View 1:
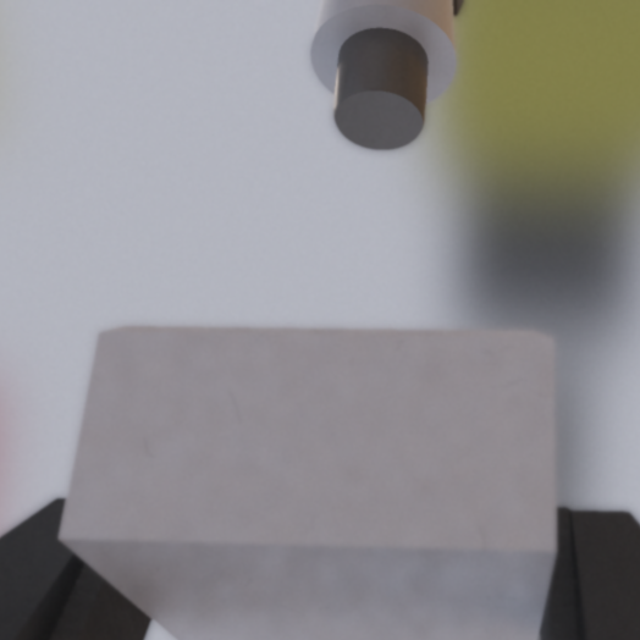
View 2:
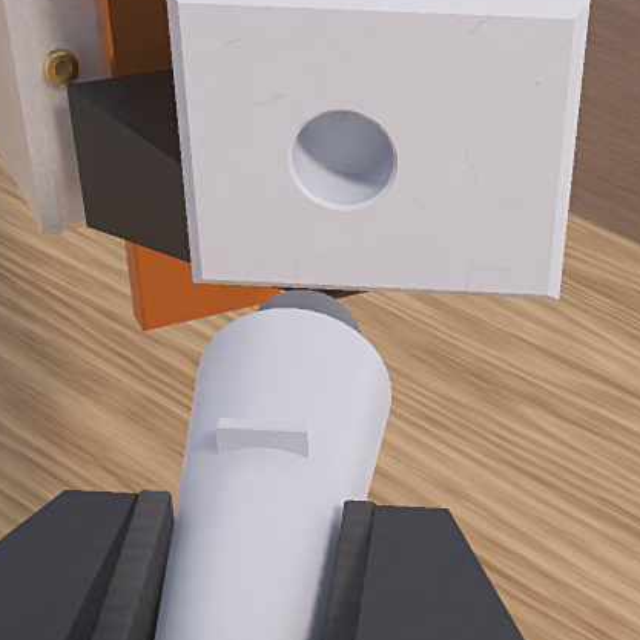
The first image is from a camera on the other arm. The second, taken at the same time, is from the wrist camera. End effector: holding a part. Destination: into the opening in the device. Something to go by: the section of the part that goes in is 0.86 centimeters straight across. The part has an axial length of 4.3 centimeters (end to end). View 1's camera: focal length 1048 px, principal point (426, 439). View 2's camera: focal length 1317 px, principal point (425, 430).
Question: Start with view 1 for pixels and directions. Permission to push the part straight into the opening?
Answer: Yes. It's lined up and straight, so push it straight in.
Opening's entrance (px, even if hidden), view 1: (356, 416)
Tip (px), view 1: (378, 122)
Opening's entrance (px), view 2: (342, 161)
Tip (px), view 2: (305, 335)
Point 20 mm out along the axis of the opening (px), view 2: (319, 269)
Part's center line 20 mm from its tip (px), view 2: (269, 506)
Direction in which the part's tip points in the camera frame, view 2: [0.04, -0.61, 0.79]
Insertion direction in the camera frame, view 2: [0.04, -0.61, 0.79]
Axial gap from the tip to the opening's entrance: 30.0 mm
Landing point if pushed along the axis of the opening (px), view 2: (342, 161)
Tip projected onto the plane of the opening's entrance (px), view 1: (356, 416)
